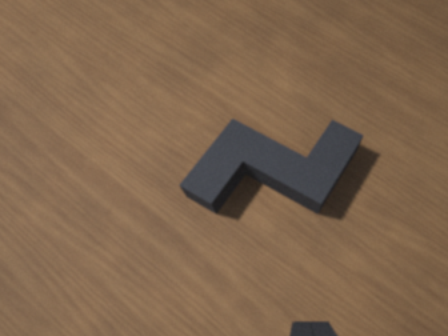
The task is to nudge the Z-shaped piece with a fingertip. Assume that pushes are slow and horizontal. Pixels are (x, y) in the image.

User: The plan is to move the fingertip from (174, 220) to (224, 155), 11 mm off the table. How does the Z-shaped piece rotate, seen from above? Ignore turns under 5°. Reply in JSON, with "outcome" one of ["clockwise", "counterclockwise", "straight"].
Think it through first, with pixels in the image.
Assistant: In the image, it goes mostly up.
The center of mass is at (275, 166).
The push's line passes left of the center of mass.
Pushing up, left of the center of mass, turns it clockwise.
Answer: {"outcome": "clockwise"}
